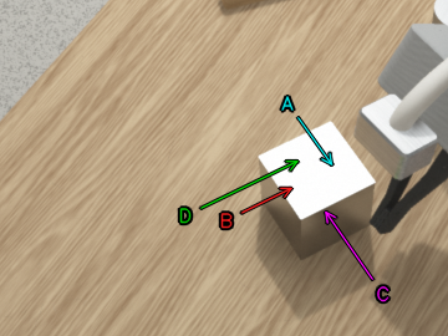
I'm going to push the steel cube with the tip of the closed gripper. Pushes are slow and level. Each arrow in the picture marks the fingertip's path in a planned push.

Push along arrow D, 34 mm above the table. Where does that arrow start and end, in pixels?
From (201, 208) to (297, 161)

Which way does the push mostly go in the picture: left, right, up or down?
right

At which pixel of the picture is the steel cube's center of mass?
(315, 191)

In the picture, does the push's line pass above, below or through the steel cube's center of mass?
Above it

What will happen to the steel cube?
It slides, and turns clockwise by about 60° (seen from above).
